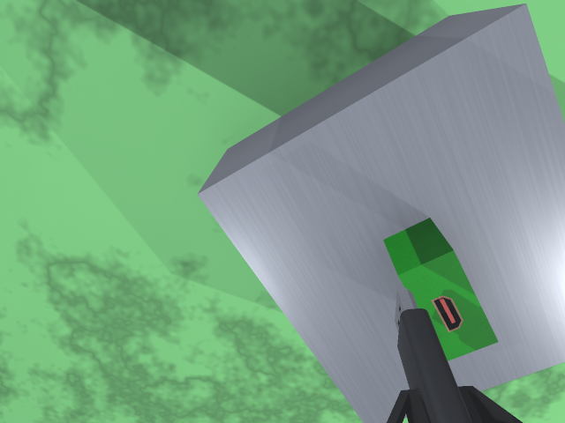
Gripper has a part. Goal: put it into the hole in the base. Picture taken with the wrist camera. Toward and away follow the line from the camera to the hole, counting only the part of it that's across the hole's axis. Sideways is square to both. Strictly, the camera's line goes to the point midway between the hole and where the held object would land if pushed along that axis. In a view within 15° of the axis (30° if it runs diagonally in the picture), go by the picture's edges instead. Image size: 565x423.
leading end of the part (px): [403, 304]
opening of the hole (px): [448, 313]
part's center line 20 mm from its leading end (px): [423, 363]
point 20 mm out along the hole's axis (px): [472, 356]
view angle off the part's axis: 50°
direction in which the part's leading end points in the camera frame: [0.00, -0.57, 0.82]
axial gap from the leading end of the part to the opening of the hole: 14.3 mm
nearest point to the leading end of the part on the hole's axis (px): [464, 342]
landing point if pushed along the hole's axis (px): [392, 277]
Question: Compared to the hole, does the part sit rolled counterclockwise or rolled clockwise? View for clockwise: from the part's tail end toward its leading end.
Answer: clockwise
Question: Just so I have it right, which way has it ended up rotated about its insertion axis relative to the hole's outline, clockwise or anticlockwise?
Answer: Clockwise
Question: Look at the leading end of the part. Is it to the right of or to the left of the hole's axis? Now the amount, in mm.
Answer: left, 11.7 mm
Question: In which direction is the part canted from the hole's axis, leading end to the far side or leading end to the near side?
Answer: near side
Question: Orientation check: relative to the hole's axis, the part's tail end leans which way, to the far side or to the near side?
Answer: far side
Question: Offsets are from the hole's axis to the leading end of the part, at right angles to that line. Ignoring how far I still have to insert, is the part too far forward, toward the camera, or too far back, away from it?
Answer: It's too far forward.
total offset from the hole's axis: 24.9 mm
